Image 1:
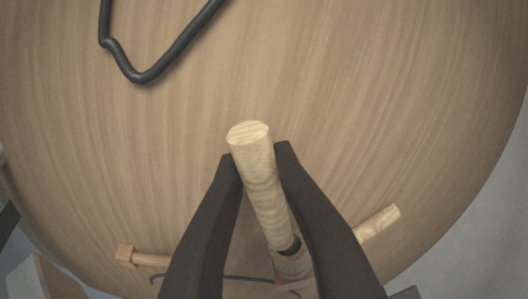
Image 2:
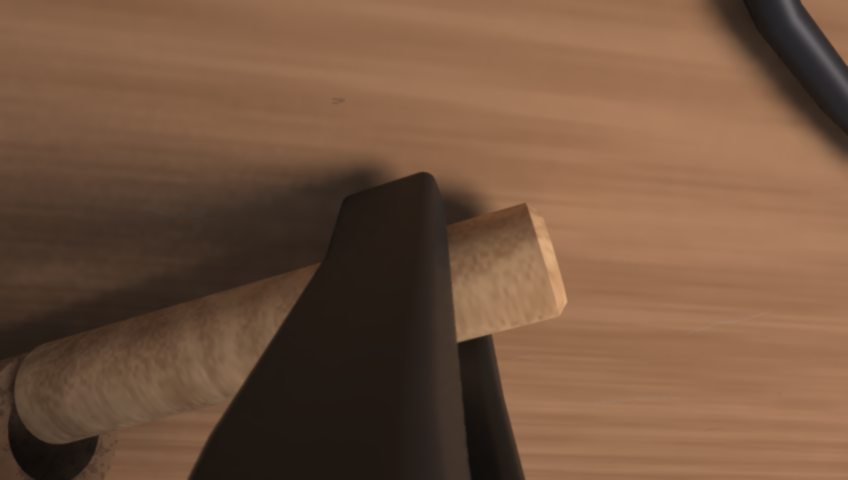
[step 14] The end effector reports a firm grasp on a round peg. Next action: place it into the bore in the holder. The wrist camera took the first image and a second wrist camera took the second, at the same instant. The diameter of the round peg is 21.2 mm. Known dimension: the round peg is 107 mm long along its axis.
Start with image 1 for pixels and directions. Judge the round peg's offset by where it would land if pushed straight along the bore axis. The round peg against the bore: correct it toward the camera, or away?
toward the camera

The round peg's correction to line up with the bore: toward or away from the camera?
Toward

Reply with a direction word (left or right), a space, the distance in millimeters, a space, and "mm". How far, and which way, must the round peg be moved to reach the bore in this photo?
right 5 mm
